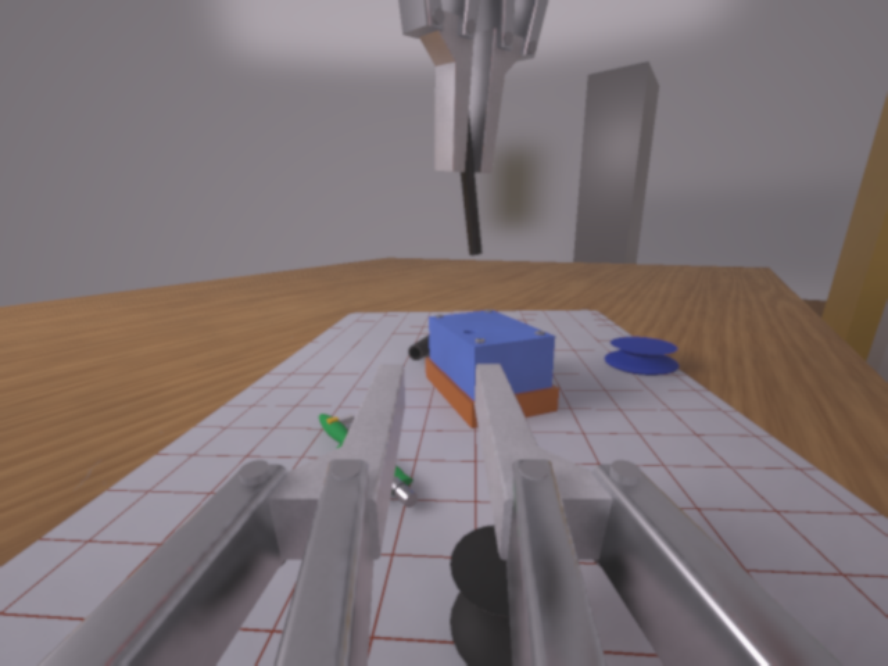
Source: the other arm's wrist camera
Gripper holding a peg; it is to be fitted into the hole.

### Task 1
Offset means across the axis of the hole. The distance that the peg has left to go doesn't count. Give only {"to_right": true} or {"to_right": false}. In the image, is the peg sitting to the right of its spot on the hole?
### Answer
{"to_right": true}

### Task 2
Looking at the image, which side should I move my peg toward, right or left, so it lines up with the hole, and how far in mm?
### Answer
Left, 2.8 mm

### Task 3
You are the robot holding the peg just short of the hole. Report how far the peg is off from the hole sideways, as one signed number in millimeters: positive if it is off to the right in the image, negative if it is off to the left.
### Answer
+2.8 mm

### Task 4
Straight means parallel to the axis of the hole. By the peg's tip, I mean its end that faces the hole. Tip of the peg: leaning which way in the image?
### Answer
Right

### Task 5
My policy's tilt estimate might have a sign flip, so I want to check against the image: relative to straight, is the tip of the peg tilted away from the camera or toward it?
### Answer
The tip is tilted away from the camera.

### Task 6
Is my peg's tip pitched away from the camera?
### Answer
Yes.
